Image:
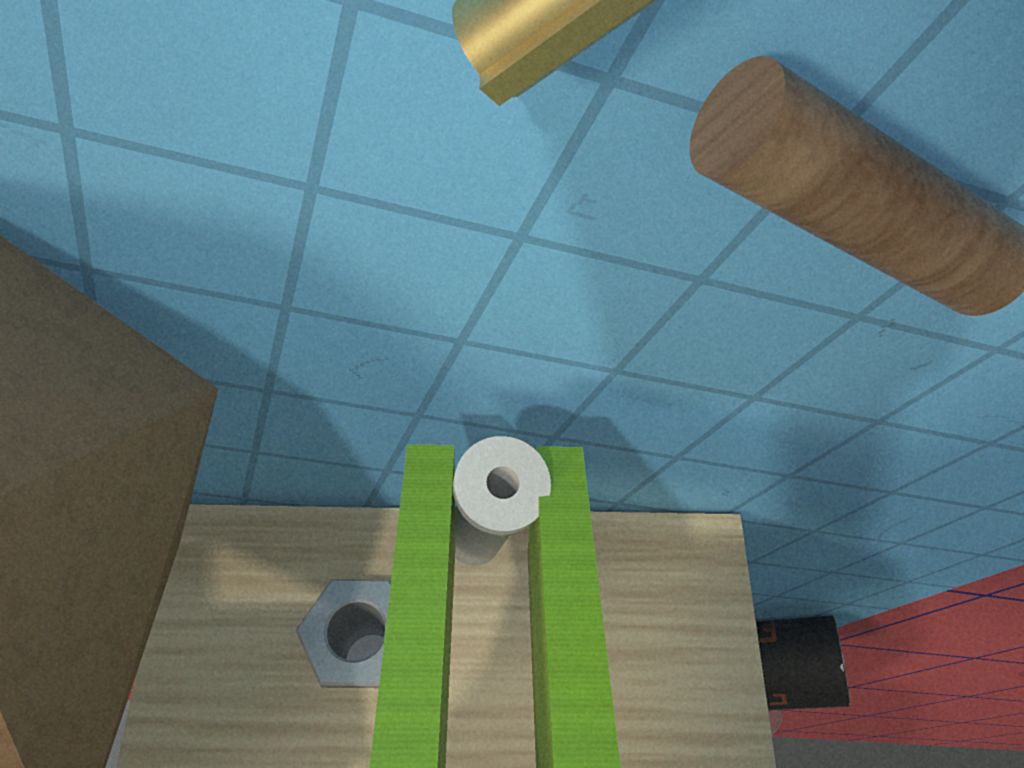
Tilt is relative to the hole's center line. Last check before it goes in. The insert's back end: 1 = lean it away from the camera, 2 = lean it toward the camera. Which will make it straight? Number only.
1
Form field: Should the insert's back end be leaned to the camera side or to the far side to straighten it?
The back end should be leaned 9° to the far side.
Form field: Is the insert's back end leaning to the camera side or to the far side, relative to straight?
The back end leans 9° to the camera side.
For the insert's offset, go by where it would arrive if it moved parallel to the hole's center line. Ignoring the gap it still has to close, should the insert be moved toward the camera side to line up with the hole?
Yes
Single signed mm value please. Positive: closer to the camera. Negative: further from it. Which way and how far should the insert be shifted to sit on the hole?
3.2
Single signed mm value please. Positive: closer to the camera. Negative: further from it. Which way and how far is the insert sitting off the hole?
-3.2
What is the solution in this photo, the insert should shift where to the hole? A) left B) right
A
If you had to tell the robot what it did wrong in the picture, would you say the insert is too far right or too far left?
I'd say it's too far right.
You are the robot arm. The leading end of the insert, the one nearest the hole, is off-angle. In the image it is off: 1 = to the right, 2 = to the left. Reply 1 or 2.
2
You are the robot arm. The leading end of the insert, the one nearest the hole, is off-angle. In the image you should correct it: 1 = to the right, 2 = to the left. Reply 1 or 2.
1
